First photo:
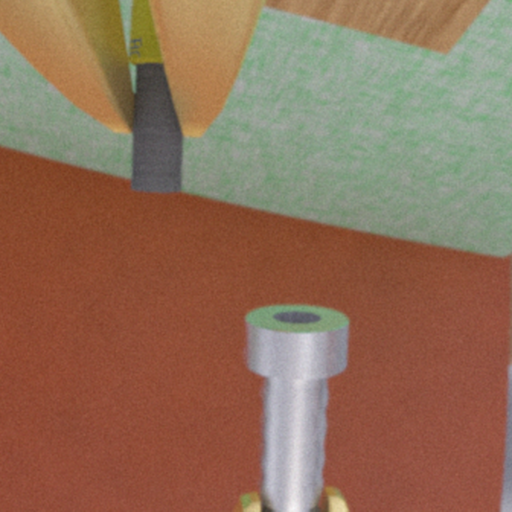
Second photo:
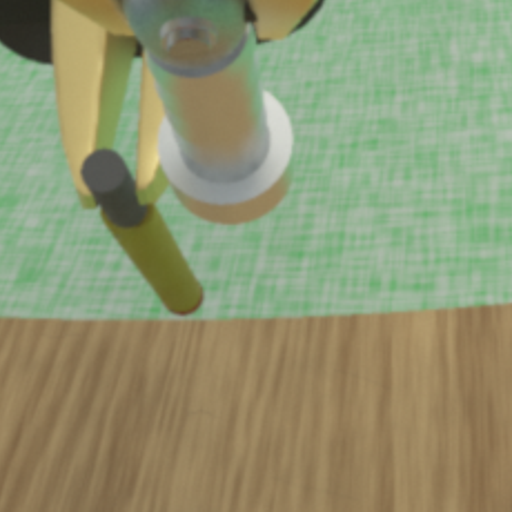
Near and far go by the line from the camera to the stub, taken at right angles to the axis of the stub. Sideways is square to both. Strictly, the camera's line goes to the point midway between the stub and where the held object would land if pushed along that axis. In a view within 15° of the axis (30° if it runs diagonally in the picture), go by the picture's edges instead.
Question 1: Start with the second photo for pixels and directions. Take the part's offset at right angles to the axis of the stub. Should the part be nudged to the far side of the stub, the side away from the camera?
Yes
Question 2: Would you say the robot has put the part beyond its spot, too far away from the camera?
No
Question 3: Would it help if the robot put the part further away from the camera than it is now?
Yes
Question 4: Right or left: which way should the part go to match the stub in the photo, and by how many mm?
Left, 19.3 mm
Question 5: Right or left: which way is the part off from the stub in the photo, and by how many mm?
Right, 19.3 mm
